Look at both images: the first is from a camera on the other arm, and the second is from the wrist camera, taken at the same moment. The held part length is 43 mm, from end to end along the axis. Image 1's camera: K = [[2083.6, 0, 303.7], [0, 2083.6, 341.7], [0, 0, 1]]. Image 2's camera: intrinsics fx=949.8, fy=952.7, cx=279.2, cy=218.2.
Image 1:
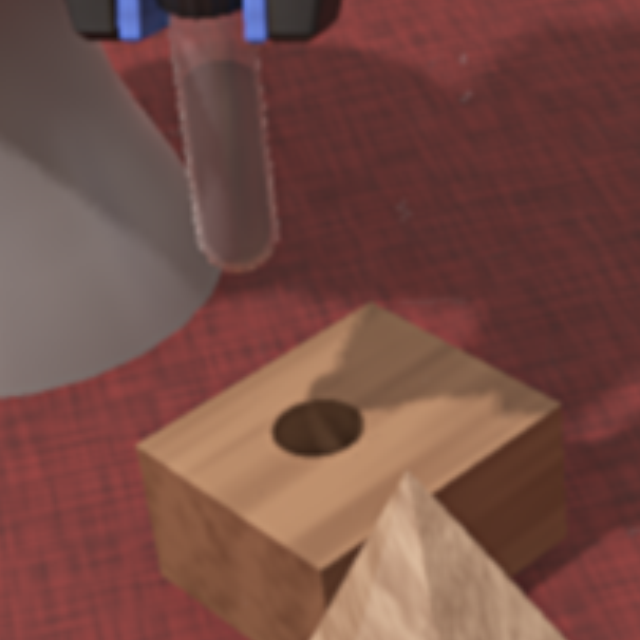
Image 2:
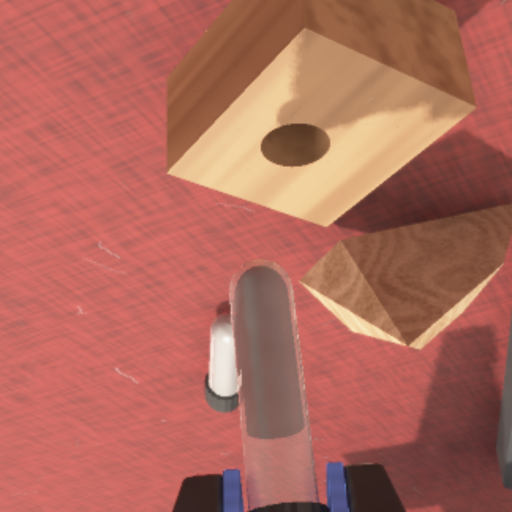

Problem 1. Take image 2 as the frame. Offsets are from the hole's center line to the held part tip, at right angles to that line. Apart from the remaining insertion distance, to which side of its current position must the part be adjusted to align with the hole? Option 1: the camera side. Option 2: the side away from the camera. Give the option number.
2
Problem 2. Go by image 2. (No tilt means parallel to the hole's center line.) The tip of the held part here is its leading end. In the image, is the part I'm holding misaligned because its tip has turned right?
No
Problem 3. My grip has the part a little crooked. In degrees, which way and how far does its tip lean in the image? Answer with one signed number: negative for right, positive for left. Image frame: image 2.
2°
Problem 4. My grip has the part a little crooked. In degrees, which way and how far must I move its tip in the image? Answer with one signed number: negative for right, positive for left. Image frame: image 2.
-2°
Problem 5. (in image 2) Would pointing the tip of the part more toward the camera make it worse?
Yes
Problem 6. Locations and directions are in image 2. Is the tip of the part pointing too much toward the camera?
Yes
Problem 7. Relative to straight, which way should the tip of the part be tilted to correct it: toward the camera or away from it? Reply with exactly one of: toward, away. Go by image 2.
away
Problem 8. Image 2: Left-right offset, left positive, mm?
6.8 mm
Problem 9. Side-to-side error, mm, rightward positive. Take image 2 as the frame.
-6.8 mm
